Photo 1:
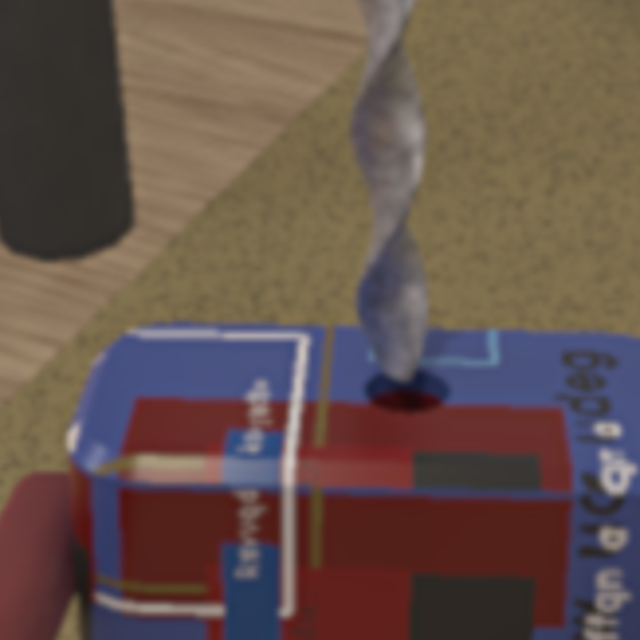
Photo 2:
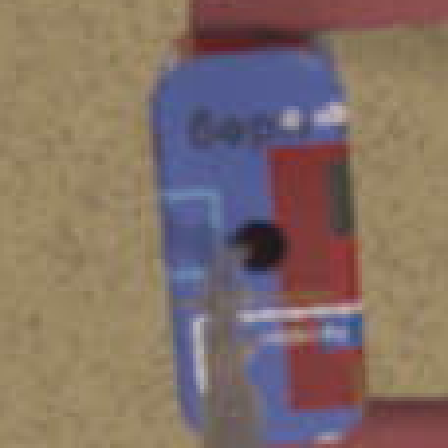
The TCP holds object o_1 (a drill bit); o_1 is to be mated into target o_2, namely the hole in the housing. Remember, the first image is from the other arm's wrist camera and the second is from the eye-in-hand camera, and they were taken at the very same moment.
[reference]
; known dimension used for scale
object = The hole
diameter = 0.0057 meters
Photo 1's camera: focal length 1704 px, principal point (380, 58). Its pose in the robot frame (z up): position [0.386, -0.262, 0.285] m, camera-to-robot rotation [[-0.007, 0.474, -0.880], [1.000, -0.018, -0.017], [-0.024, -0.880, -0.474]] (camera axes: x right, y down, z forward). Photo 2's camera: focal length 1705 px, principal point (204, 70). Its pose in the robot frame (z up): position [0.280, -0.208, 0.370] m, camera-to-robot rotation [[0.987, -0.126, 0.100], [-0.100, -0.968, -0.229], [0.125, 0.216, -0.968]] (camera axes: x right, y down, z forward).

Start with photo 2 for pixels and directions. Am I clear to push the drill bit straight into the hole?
Not yet. Tilt the drill bit's tail end 2° nearer to the camera, pivoting on its leading end. Shift the drill bit 3.0 mm to the right and 1.3 mm nearer to the camera. Then push it straight in.
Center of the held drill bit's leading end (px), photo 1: (393, 362)
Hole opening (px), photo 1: (407, 390)
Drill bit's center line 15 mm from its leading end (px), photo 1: (387, 156)
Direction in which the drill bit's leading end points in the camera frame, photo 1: [0.03, 0.94, 0.35]
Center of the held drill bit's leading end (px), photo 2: (227, 259)
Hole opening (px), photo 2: (259, 246)
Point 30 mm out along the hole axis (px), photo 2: (258, 357)
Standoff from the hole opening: 0.2 mm
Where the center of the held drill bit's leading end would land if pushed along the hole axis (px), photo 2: (227, 258)
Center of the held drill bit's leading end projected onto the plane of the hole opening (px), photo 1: (393, 365)
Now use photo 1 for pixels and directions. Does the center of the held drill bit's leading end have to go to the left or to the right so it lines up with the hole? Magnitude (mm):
1.0 mm right
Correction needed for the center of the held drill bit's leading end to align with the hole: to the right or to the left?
Right
